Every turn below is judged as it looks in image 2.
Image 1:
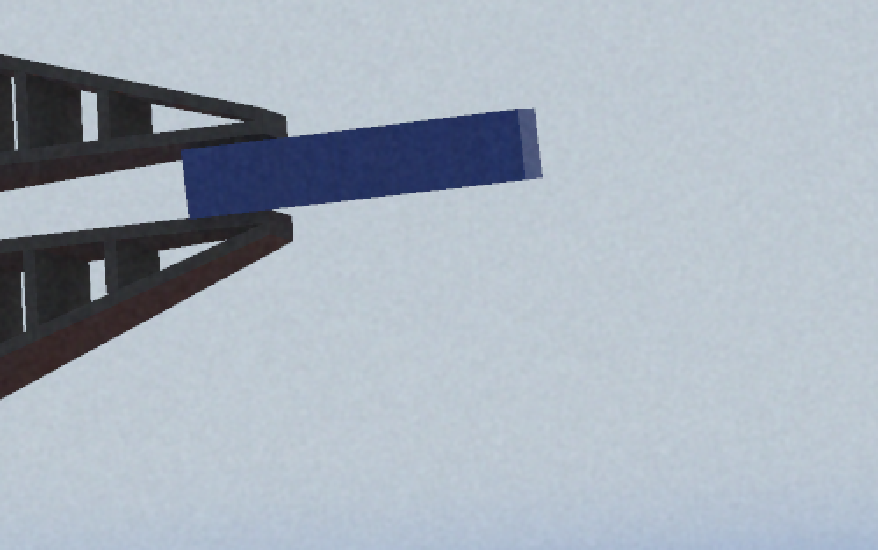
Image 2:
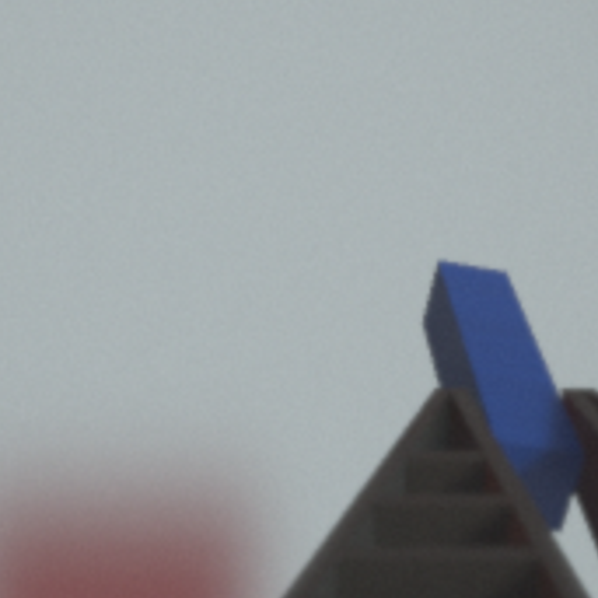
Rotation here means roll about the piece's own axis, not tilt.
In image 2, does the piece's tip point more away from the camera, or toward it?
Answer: away

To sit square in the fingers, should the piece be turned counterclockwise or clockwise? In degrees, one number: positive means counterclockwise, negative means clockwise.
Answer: 10

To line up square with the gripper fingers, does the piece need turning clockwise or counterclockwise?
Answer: counterclockwise
